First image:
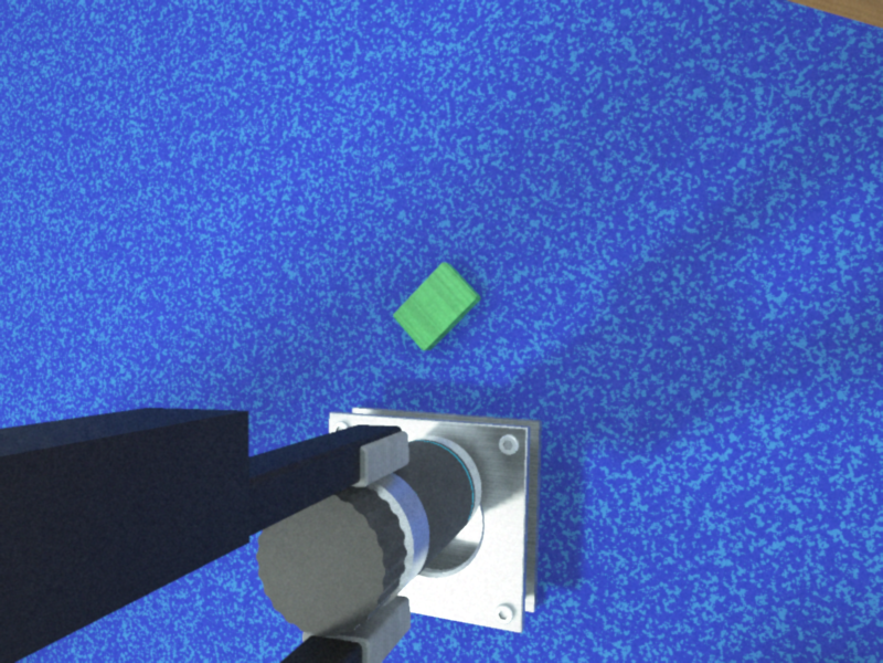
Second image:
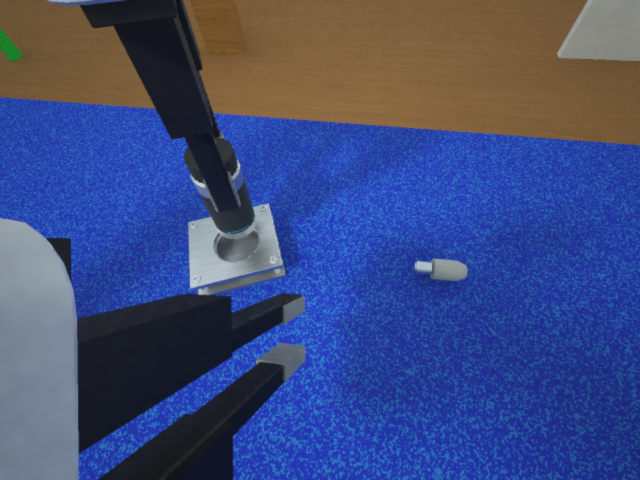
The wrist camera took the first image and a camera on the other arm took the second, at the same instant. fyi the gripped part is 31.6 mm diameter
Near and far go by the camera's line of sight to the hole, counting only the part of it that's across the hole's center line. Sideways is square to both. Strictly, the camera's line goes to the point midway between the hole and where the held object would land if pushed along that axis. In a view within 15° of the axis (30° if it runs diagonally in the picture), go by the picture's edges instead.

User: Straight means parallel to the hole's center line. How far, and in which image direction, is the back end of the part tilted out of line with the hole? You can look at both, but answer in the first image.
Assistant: 2° to the right
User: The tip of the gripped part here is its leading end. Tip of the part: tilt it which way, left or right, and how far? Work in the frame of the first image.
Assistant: 2° to the right
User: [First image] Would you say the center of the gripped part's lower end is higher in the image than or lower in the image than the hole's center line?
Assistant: higher
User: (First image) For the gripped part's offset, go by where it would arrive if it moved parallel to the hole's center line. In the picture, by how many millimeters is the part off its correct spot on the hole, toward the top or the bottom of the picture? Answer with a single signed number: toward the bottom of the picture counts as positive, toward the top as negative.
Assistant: -13 mm
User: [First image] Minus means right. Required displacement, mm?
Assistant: 4 mm
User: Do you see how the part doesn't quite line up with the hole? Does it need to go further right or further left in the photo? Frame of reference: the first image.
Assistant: It needs to go further left.
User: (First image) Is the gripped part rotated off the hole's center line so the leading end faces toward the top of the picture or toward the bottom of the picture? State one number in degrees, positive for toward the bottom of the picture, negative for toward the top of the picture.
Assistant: -1
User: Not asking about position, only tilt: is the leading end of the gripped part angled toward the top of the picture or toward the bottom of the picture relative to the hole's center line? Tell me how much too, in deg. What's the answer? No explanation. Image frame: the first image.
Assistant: up, 1 degree
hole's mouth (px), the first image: x=429, y=519
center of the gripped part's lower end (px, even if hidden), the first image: x=434, y=484
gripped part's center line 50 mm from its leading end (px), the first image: x=368, y=530
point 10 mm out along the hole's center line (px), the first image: x=417, y=527
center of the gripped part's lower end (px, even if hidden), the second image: x=237, y=224
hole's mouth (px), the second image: x=236, y=241
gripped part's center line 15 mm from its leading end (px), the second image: x=233, y=213
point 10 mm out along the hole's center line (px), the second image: x=233, y=234
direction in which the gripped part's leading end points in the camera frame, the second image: [0.01, 0.54, 0.84]
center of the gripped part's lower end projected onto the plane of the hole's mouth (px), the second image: x=239, y=228
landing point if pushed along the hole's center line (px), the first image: x=440, y=481
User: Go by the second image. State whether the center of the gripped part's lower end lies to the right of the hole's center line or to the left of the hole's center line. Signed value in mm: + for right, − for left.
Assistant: 7
